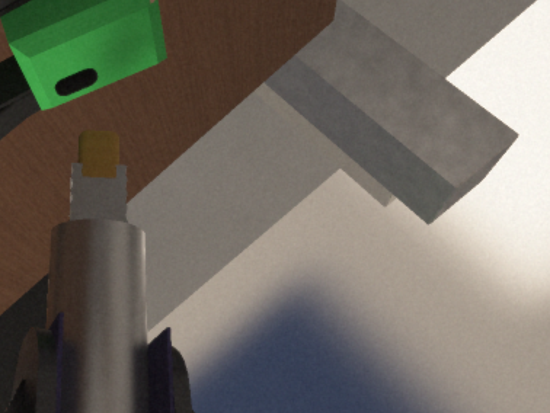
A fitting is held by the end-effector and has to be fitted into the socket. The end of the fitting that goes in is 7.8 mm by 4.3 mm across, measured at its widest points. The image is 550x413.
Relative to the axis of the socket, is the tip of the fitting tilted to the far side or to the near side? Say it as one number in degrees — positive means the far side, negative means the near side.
7
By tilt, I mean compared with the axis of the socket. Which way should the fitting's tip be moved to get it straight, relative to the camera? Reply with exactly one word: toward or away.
toward
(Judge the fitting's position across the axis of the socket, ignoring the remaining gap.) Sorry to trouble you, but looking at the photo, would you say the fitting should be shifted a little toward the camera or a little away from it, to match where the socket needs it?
toward
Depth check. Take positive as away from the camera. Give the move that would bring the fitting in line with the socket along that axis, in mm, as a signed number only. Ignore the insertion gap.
-5.5
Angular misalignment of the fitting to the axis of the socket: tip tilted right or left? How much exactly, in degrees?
Right, 16 degrees
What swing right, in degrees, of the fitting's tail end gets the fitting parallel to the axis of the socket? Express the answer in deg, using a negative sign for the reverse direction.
16
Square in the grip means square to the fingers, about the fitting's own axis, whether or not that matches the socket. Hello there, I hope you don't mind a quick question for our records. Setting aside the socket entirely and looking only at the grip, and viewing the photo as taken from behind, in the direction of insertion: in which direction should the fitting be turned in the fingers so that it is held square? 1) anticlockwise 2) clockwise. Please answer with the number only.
2
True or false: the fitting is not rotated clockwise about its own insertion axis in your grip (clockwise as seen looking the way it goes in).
True
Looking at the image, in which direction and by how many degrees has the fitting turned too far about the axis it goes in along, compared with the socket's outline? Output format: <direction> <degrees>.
clockwise 17
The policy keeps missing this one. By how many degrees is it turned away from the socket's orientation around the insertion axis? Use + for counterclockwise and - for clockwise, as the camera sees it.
-17°
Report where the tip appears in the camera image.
[98, 137]
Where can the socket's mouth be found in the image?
[76, 82]
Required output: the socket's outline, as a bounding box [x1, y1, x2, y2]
[55, 68, 97, 95]
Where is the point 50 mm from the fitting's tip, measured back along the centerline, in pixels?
[96, 388]
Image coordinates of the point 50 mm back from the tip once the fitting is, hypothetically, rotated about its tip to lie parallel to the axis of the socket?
[188, 380]
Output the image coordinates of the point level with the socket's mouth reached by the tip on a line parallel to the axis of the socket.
[84, 99]
